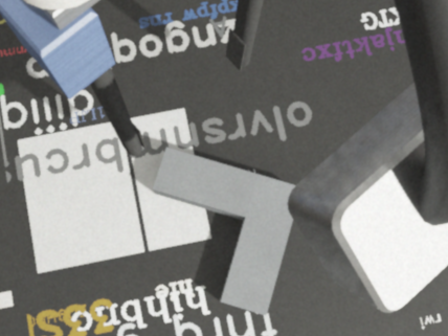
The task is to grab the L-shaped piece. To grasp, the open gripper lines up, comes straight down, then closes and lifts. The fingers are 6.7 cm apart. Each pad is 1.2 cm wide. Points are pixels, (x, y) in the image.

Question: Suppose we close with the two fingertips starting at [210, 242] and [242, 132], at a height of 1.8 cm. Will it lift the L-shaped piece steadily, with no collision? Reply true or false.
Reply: false
